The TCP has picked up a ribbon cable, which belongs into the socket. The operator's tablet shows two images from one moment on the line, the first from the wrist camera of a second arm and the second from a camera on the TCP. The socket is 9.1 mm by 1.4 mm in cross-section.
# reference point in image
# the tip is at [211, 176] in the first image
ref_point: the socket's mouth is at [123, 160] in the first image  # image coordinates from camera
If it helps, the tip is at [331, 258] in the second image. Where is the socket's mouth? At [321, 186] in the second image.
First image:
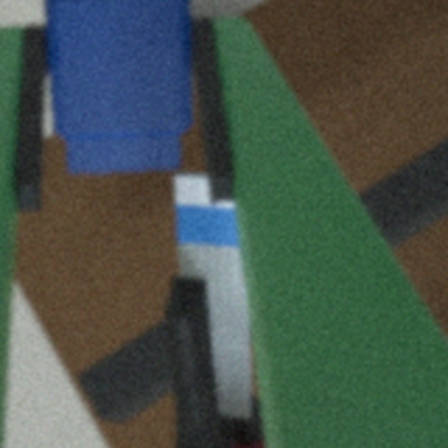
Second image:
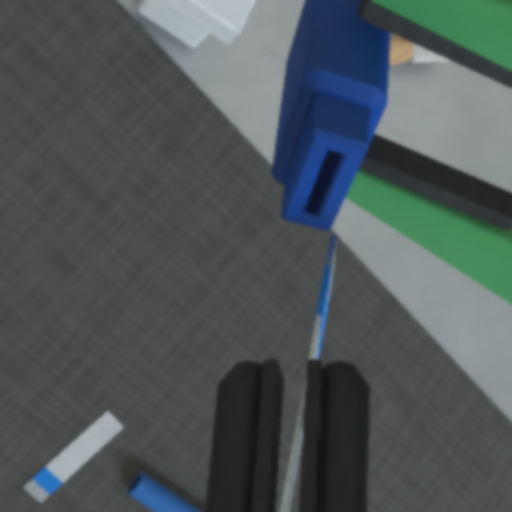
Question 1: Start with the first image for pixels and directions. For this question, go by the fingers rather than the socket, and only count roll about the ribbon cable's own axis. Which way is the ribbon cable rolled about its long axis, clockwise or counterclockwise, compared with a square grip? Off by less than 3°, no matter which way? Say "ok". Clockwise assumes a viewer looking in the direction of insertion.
Clockwise
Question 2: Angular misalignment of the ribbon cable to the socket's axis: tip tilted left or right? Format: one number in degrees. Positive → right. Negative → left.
-1
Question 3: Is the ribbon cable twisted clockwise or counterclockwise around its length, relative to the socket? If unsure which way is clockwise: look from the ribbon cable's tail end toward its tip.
Counterclockwise
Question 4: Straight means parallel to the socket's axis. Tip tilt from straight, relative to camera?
4° toward the camera.
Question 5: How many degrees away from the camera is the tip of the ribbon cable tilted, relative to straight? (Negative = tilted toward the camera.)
-4°
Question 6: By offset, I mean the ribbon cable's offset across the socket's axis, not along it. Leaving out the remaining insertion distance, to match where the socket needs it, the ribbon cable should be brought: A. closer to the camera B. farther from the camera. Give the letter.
B
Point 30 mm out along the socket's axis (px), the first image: [131, 358]
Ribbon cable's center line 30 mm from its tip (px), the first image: [217, 364]
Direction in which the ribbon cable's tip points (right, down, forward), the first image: [-0.05, -0.85, -0.52]
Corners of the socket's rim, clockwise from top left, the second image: [327, 151], [342, 156], [316, 218], [302, 214]
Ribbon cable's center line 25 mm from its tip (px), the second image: [291, 474]
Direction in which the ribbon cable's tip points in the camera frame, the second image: [0.10, -0.87, 0.49]
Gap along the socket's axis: 0.2 mm
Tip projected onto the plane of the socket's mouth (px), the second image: [331, 257]
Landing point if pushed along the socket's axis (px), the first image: [211, 174]
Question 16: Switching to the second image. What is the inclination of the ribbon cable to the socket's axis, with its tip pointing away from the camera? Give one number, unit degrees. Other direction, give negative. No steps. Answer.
-1
